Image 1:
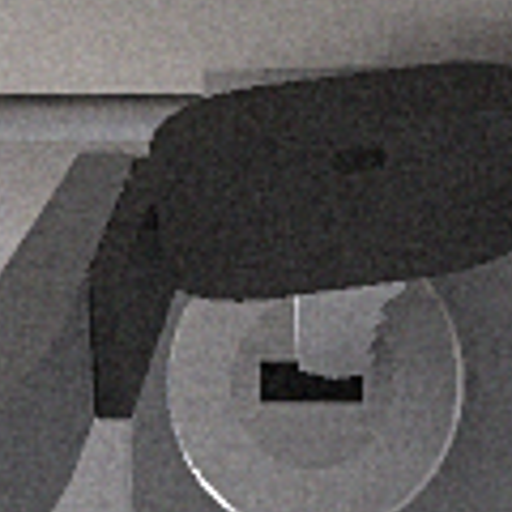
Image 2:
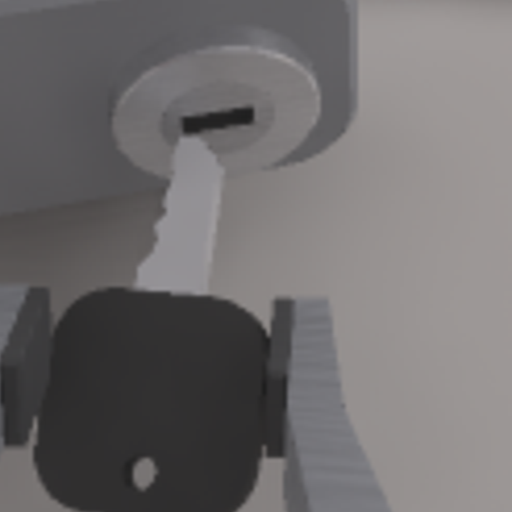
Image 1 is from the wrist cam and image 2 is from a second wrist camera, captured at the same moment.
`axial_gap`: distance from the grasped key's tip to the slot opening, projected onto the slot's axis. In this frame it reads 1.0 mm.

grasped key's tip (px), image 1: [347, 361]
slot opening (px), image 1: [312, 382]
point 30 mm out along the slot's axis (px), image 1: [161, 391]
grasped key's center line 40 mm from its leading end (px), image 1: [353, 138]
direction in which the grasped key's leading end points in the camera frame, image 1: [-0.14, 0.45, 0.88]
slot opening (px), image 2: [218, 120]
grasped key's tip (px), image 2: [193, 139]
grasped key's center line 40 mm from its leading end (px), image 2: [144, 470]
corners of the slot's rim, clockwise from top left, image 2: [180, 117], [253, 105], [255, 122], [183, 134]
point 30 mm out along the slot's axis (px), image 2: [262, 330]
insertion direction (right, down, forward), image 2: [-0.22, -0.83, 0.52]
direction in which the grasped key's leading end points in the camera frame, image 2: [0.12, -0.98, 0.17]
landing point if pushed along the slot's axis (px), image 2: [191, 133]
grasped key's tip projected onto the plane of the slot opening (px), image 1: [351, 361]

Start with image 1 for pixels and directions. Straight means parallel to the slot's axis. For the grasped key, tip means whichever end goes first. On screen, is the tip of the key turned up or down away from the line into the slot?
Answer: down

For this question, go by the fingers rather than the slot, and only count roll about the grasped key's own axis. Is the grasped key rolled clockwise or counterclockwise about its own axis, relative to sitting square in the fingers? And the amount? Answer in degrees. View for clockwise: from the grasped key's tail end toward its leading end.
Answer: counterclockwise, 13°

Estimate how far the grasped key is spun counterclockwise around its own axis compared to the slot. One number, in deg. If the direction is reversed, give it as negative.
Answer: 12

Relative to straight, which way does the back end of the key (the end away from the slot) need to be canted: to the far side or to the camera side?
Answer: Far side

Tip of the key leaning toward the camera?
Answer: No

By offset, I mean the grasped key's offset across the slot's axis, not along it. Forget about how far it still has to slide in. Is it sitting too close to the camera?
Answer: Yes

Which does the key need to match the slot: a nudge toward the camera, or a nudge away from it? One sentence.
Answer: It needs a nudge away from the camera.

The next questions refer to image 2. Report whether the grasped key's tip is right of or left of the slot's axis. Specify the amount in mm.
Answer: left, 3.4 mm
